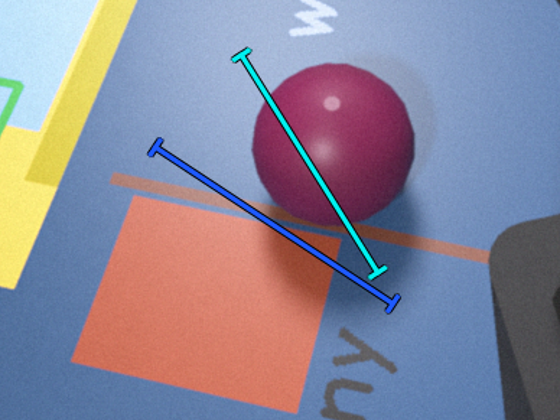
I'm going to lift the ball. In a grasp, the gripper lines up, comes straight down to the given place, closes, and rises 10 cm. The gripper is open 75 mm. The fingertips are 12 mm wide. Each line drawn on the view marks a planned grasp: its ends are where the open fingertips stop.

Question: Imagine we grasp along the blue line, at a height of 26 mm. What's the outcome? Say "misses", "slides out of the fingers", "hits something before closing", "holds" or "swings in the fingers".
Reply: misses
